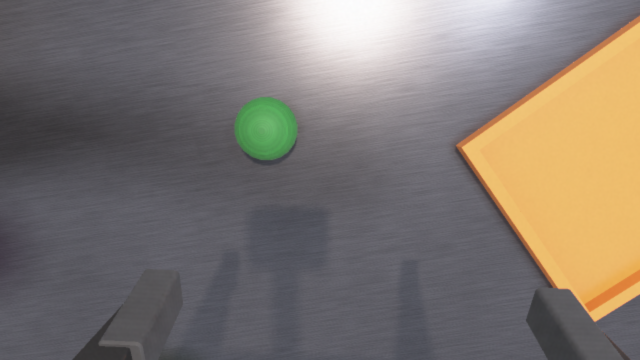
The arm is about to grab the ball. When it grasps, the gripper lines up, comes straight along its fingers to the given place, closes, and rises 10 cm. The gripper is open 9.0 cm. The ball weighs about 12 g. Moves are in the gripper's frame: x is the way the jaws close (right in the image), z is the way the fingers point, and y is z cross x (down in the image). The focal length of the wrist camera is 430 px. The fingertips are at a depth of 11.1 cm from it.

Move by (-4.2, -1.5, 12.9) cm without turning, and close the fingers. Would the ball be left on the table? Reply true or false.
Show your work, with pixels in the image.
Open fingertips: (177, 98) and (351, 105)
Their height above the table: 2.5 cm
Way in: clear.
The fingers overlap it by 0.9 cm from their tips.
They meet a corner or a slope.
That's too steep for friction to hold.
Answer: true

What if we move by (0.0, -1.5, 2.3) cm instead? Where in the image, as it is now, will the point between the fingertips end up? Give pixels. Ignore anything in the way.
(355, 203)

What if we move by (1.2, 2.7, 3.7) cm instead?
(377, 286)

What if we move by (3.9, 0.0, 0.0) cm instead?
(505, 303)

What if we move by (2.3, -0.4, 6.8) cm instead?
(406, 176)
